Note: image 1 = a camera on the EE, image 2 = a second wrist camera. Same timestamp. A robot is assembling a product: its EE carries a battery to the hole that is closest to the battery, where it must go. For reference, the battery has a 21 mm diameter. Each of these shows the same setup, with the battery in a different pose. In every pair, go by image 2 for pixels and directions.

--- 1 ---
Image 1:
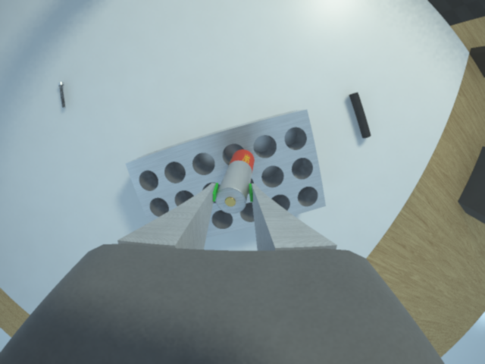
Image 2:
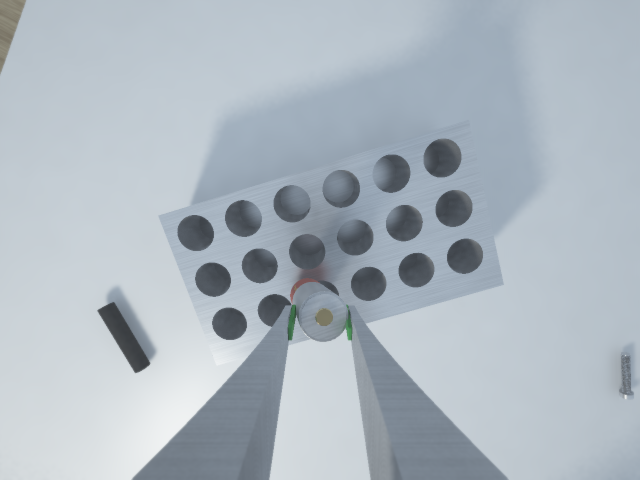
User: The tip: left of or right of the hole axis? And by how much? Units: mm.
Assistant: Left, 9.0 mm
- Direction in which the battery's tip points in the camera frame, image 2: [-0.13, 0.03, 0.99]
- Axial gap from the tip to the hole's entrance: 5.1 mm

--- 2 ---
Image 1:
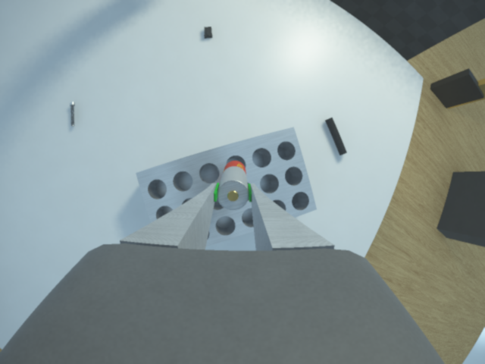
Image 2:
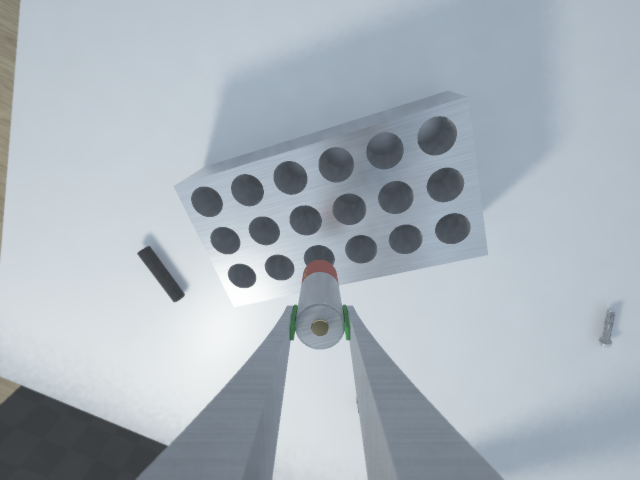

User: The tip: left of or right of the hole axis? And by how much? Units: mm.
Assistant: Right, 2.9 mm
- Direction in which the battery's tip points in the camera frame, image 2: [0.00, -0.20, 0.98]
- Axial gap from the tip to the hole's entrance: 35.3 mm

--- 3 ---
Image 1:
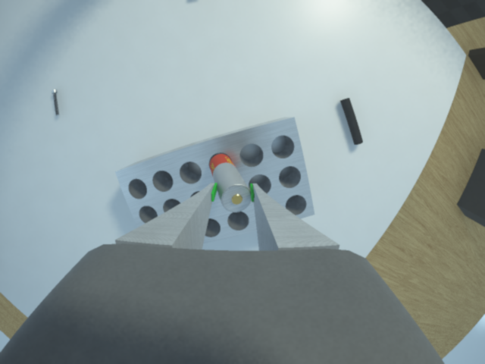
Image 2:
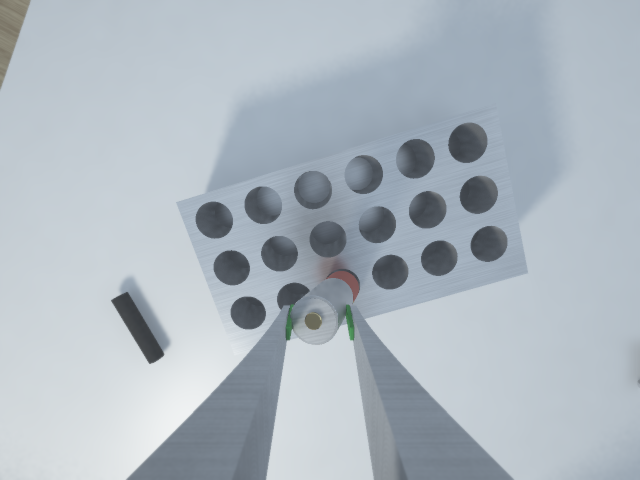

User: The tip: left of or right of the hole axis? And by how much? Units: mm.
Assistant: Left, 0.3 mm
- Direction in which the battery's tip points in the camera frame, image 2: [0.23, -0.06, 0.97]
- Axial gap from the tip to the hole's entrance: 2.7 mm

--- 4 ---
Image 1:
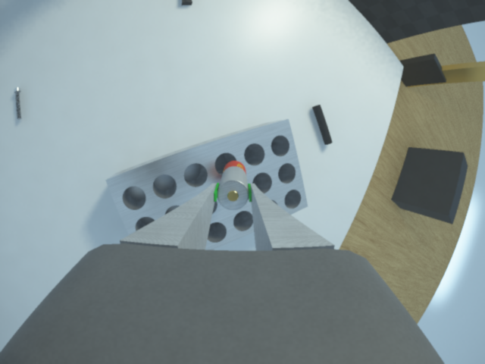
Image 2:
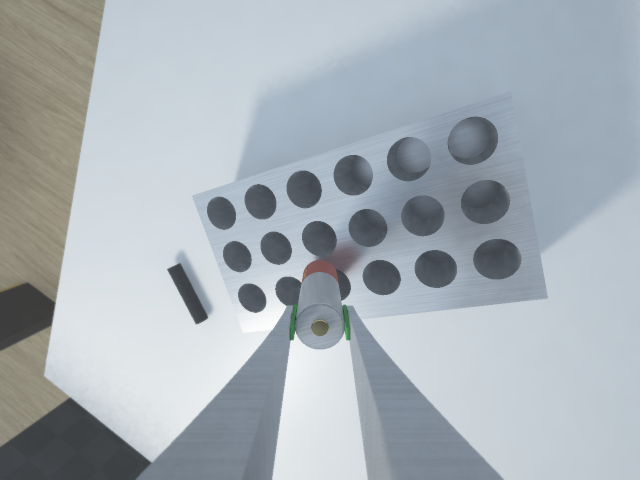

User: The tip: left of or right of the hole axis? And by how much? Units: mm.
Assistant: Left, 7.6 mm
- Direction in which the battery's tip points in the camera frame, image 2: [0.00, -0.20, 0.98]
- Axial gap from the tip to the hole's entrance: 3.5 mm
